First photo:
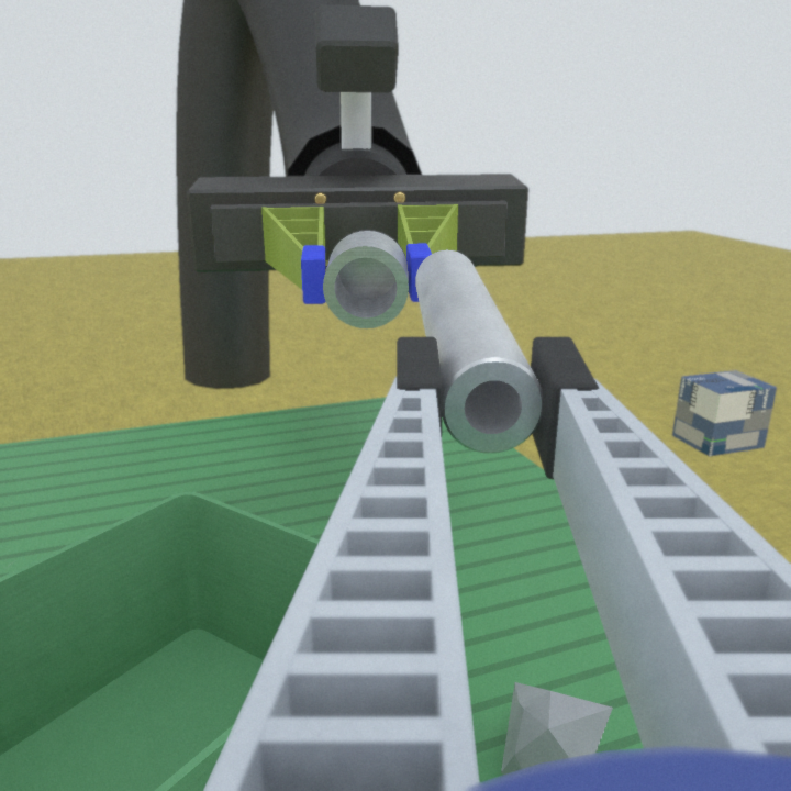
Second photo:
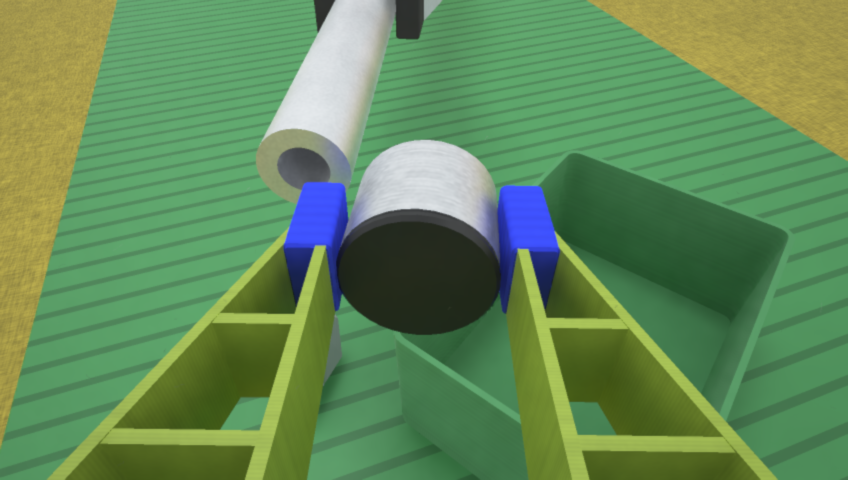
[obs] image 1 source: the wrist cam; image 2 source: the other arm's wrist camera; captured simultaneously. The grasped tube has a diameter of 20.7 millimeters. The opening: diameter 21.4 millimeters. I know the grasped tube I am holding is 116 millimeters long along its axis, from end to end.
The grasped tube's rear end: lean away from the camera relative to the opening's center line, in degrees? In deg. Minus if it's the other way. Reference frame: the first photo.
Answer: -4

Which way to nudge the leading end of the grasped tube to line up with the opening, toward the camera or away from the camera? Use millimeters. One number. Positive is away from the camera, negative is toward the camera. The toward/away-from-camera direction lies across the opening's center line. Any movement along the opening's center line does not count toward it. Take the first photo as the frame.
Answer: 3

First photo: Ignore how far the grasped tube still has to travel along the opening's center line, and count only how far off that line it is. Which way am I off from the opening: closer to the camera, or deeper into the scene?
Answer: Closer to the camera.

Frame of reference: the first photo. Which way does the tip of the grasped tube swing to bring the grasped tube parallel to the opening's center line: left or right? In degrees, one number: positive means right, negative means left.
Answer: 1
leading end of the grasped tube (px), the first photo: [446, 280]
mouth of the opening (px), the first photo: [365, 288]
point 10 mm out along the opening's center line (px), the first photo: [364, 297]
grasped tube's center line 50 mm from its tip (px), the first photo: [460, 320]
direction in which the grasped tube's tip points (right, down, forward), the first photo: [-0.02, -0.36, 0.93]
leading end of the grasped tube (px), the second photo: [303, 170]
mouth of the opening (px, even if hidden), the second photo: [427, 201]
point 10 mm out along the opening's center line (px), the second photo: [430, 175]
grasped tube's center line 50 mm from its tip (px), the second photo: [343, 66]
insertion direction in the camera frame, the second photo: [-0.08, 0.64, -0.77]
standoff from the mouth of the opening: 4 mm
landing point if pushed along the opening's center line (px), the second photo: [299, 179]
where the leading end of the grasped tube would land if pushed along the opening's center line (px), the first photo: [445, 277]

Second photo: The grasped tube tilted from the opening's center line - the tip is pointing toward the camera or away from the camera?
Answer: away

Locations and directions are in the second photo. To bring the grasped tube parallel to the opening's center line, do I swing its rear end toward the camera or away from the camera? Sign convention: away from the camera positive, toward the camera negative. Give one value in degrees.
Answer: 3

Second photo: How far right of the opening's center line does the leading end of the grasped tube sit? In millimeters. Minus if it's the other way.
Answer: -27

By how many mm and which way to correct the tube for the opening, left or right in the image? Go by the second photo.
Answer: 27 mm right
